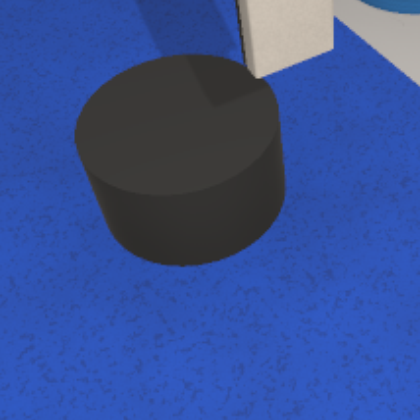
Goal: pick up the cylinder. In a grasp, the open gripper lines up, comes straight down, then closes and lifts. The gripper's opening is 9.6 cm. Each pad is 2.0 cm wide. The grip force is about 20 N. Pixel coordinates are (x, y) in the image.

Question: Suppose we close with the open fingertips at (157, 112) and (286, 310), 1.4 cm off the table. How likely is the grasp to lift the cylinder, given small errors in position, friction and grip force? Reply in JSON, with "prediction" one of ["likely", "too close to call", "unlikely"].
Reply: {"prediction": "too close to call"}
